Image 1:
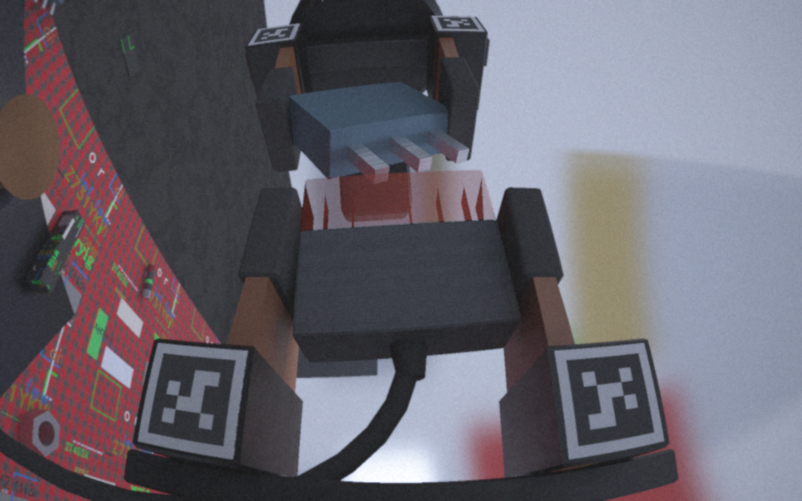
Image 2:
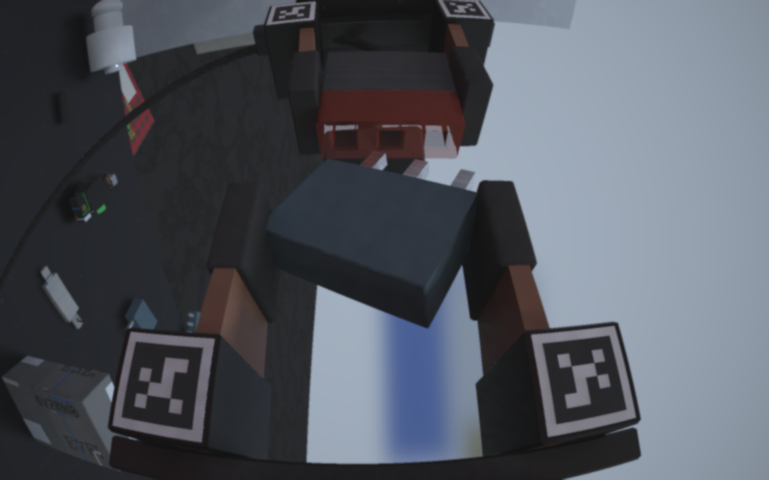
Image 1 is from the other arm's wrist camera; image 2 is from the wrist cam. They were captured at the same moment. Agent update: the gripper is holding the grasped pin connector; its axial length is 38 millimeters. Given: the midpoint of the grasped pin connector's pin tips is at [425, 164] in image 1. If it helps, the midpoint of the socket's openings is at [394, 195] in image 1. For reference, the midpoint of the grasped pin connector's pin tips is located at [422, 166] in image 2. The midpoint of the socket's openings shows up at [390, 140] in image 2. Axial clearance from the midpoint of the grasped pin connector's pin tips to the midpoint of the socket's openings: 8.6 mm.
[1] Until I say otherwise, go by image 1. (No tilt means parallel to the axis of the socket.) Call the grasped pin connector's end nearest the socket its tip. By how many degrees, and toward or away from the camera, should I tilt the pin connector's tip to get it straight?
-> 5 degrees, away from the camera.
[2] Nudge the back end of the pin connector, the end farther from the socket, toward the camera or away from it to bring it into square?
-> Toward the camera
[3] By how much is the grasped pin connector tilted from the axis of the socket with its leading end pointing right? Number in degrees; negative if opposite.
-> 31
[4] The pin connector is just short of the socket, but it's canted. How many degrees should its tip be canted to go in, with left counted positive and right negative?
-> +31°
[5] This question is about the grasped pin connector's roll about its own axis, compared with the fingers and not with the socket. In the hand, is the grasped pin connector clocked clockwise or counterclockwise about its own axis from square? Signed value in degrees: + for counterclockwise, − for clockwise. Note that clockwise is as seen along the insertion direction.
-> 9
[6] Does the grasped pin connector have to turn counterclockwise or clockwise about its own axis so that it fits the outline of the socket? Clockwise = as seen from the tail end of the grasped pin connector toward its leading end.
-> clockwise
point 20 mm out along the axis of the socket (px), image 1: [389, 137]
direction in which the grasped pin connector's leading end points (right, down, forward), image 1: [0.57, 0.59, -0.57]
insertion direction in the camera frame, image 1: [0.08, 0.82, -0.57]
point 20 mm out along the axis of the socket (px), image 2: [393, 201]
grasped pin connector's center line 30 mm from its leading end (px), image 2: [359, 248]
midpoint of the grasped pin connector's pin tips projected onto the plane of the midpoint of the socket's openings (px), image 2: [419, 142]
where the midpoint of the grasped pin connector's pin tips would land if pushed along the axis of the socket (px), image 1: [429, 191]
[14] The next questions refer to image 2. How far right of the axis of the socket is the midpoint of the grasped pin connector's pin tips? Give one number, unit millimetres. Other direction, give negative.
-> 7
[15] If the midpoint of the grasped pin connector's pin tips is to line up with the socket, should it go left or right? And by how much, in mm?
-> left, 7 mm
